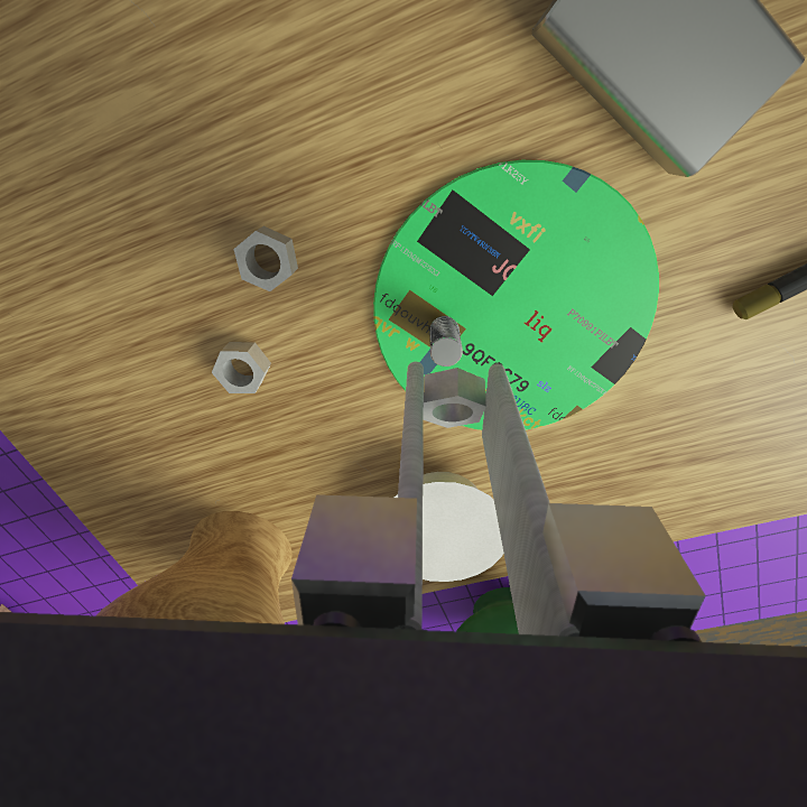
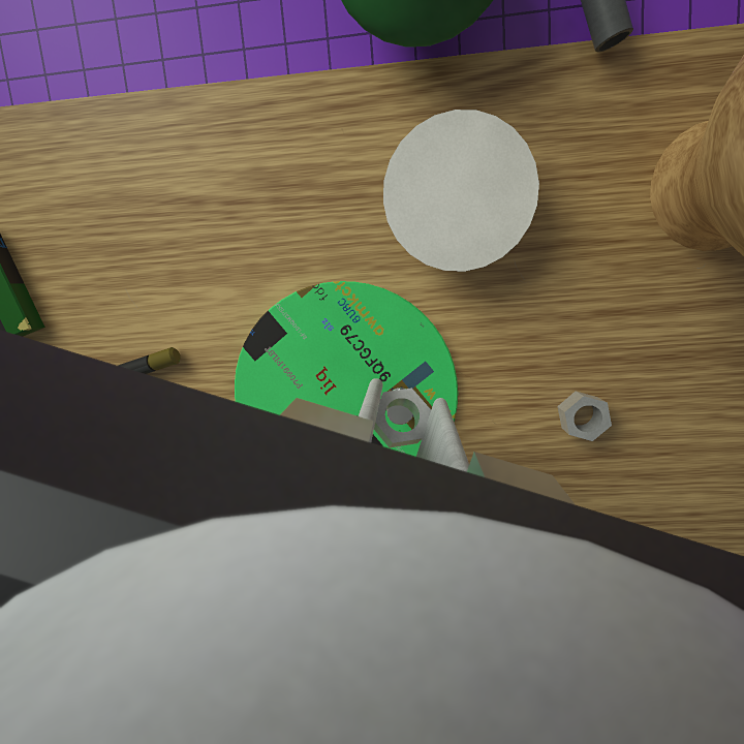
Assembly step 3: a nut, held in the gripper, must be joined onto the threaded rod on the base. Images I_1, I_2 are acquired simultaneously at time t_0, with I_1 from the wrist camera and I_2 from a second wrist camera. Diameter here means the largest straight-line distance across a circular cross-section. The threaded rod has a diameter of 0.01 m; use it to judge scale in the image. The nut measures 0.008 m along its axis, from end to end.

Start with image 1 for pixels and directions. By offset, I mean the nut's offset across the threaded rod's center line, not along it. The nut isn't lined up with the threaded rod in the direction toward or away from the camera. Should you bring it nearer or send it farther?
Nearer
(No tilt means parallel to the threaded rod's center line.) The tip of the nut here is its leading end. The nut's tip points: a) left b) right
b
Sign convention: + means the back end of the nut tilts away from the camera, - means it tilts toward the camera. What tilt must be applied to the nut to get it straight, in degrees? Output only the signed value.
-32
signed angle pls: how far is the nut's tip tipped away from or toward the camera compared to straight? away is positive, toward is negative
-32°
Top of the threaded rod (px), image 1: (446, 352)
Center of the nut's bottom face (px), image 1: (452, 384)
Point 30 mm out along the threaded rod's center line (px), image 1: (451, 402)
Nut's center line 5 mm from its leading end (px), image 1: (452, 401)
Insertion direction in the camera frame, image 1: [0.04, -0.48, 0.88]
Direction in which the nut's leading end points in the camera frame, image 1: [0.04, -0.87, 0.49]
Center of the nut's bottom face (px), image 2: (398, 421)
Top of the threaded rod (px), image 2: (400, 412)
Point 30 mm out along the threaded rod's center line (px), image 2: (399, 440)
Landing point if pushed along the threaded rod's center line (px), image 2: (399, 407)
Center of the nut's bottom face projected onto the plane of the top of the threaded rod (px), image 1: (449, 358)
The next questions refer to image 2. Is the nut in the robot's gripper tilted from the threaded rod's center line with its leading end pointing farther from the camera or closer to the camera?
Farther
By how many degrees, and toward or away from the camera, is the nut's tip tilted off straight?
31 degrees, away from the camera.
